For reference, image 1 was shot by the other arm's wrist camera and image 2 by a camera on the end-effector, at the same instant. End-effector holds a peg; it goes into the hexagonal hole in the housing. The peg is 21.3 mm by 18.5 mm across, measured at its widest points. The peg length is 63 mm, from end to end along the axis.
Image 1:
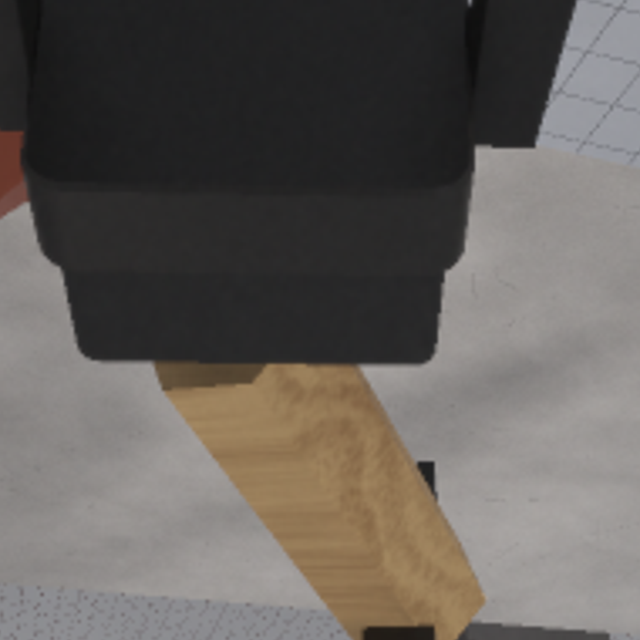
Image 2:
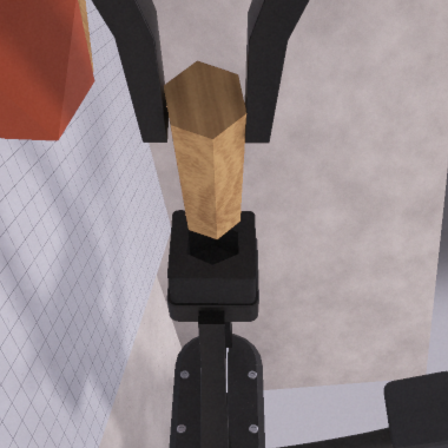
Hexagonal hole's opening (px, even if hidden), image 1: [260, 238]
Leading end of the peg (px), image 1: [225, 315]
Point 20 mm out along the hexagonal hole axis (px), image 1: [266, 368]
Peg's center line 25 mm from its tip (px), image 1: [313, 448]
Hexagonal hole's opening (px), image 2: [212, 242]
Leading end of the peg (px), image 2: [211, 211]
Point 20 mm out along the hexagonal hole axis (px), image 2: [211, 201]
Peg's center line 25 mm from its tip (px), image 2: [209, 176]
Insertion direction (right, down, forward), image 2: [-0.03, 0.53, 0.85]
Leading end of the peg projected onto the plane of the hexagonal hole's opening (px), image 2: [212, 234]
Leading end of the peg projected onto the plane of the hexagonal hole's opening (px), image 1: [219, 236]
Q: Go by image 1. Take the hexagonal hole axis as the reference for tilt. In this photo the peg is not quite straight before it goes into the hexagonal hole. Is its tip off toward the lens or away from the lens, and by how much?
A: Away from the lens, 2°
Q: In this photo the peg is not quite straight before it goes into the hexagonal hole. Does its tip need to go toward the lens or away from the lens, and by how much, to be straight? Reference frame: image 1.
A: Toward the lens, 2°
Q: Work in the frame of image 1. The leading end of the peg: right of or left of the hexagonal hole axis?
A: Left
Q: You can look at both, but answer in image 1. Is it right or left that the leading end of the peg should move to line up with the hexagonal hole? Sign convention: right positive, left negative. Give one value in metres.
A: 0.0041
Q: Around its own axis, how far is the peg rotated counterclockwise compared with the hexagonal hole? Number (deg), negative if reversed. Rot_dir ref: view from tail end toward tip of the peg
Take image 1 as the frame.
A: 11
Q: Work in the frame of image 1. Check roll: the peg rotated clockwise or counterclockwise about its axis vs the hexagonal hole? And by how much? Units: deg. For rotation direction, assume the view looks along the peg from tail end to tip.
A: 11° counterclockwise
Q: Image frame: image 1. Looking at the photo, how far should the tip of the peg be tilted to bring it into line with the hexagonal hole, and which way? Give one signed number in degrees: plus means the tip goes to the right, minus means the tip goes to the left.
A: 22°
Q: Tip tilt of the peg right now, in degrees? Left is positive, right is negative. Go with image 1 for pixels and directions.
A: +22°
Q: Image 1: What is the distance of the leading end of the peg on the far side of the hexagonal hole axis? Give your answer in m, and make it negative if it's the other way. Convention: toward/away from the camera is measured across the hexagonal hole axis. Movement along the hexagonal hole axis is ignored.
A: 0.0005
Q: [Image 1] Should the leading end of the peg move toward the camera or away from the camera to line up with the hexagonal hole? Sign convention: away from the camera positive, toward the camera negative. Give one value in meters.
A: -0.0005
